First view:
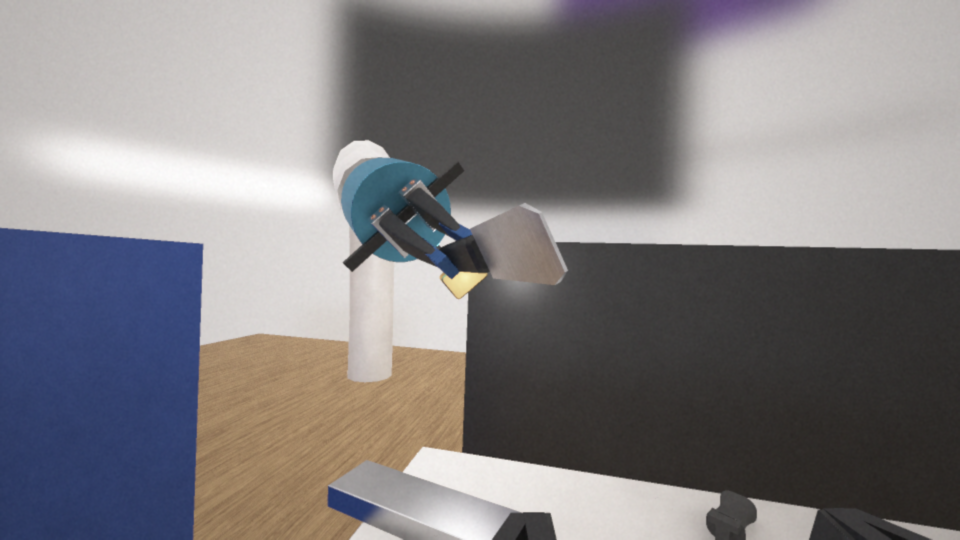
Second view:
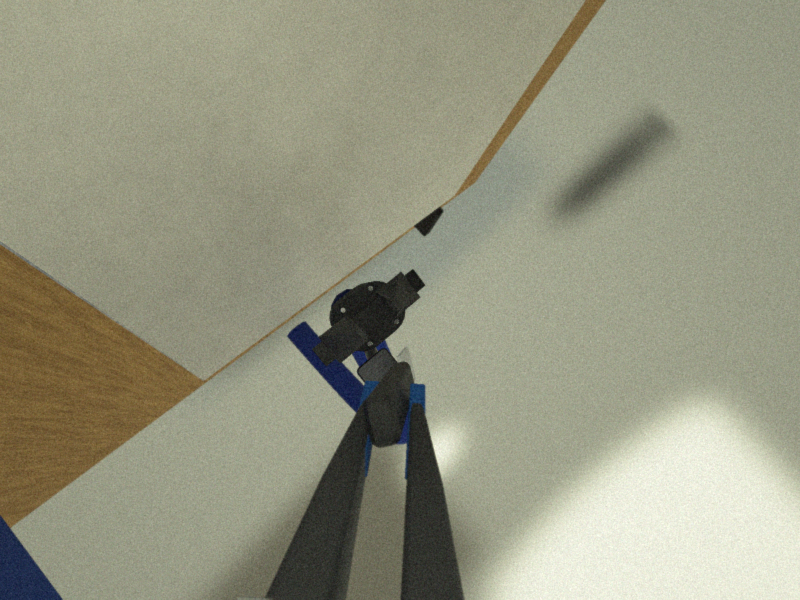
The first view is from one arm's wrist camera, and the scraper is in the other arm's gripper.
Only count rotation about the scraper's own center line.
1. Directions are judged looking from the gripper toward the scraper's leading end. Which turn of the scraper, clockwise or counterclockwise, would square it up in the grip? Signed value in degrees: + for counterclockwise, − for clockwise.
-17
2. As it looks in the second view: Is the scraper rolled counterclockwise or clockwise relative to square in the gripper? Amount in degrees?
counterclockwise, 17°
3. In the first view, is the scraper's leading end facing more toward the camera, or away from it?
toward
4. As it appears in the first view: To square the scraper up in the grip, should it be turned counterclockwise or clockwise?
counterclockwise
